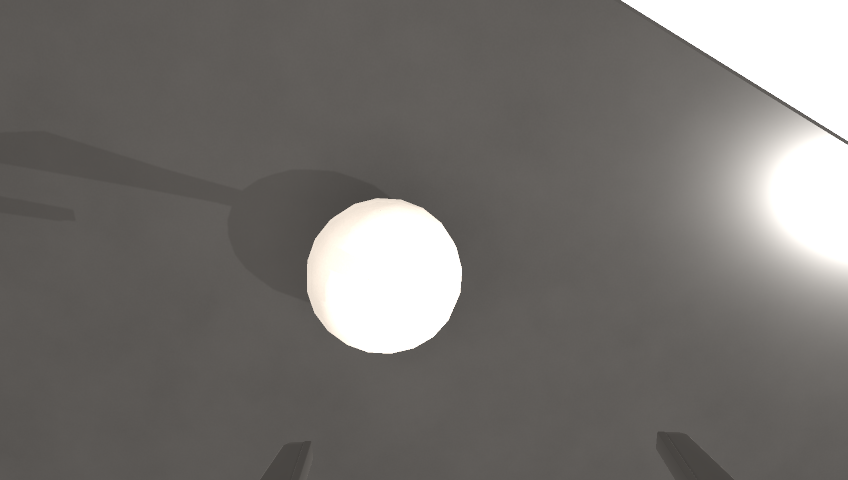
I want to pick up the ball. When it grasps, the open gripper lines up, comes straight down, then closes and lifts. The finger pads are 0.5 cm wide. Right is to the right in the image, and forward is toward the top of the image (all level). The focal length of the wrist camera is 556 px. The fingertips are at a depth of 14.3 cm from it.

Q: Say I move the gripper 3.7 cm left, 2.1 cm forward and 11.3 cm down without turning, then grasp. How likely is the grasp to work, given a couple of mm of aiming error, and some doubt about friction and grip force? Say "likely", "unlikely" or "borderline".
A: borderline

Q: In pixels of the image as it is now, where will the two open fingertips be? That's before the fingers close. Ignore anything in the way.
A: (277, 245) and (476, 238)
